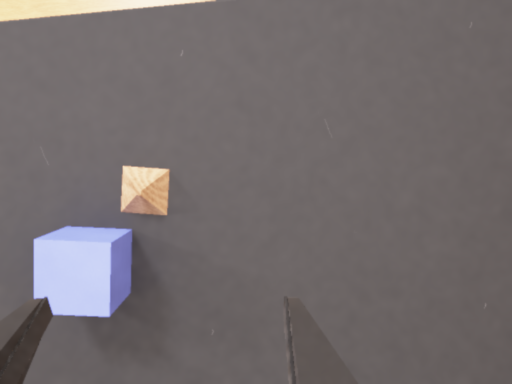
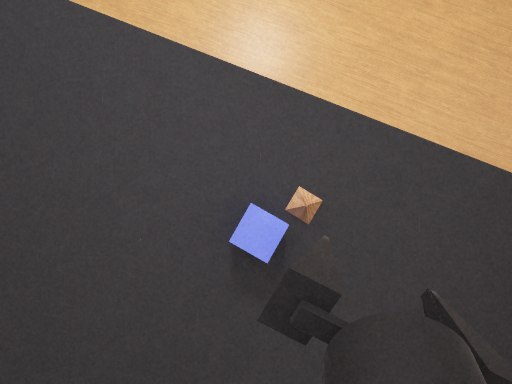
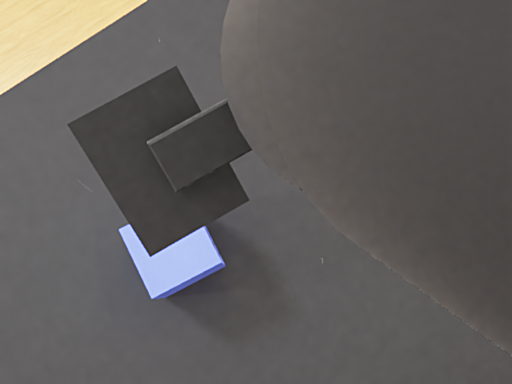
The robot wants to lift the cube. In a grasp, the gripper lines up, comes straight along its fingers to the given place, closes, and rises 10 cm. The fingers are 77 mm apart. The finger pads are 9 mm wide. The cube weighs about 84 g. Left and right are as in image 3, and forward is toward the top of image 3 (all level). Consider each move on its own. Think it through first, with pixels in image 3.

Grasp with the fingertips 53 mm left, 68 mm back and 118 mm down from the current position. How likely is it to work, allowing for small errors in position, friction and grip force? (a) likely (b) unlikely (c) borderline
Open fingertips: (120, 291) and (233, 225)
Their height above the table: 40 mm
Way in: clear.
The fingers overlap it by 7 mm from their tips.
Width at the pads: 45 mm
Once gripped, the pads press on it head-on.
Weight: about 84 g
Center of mass: (175, 248)
The pads can hold that.
Answer: a

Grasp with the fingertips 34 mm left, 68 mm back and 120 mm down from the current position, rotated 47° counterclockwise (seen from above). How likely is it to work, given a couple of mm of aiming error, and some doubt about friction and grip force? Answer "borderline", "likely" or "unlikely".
Open fingertips: (193, 322) and (223, 196)
Their height above the table: 39 mm
Way in: clear.
The fingers overlap it by 9 mm from their tips.
They meet a corner or a slope.
That's too steep for friction to hold.
Answer: unlikely

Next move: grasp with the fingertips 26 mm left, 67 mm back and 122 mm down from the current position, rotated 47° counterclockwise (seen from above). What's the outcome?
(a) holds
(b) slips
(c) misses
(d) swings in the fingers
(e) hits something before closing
Open fingertips: (206, 320) and (236, 195)
Their height above the table: 37 mm
Way in: clear.
The fingers overlap it by 8 mm from their tips.
They meet a corner or a slope.
That's too steep for friction to hold.
Answer: b

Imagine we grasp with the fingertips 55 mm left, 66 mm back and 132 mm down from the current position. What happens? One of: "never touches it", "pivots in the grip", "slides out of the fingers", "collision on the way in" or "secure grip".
Open fingertips: (122, 288) and (231, 226)
Their height above the table: 26 mm
Way in: clear.
The fingers overlap it by 23 mm from their tips.
Width at the pads: 45 mm
Once gripped, the pads press on it head-on.
Weight: about 84 g
Center of mass: (175, 248)
The pads can hold that.
Answer: secure grip
